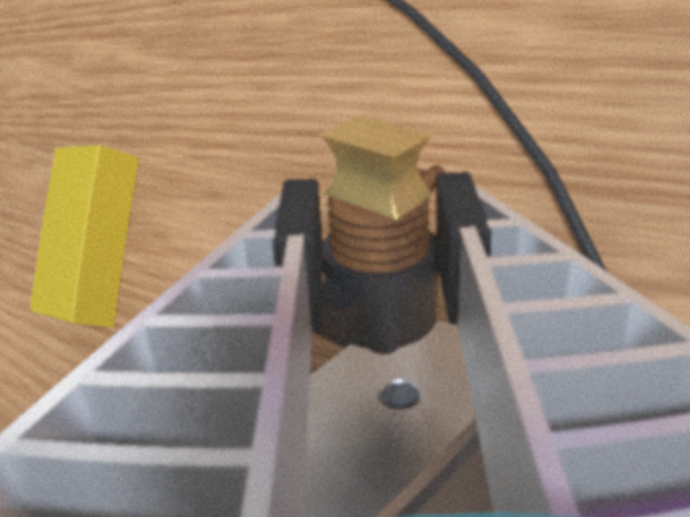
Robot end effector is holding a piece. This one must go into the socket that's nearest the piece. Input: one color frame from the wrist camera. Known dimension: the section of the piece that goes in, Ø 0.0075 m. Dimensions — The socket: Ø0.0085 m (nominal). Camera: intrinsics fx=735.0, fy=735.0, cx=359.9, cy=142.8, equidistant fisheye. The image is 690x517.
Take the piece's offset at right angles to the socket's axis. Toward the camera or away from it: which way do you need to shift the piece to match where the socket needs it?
Toward
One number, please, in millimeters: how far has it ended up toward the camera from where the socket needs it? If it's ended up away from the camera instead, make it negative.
-3.8 mm
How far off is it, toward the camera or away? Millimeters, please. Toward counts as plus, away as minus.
-3.8 mm
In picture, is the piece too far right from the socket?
No
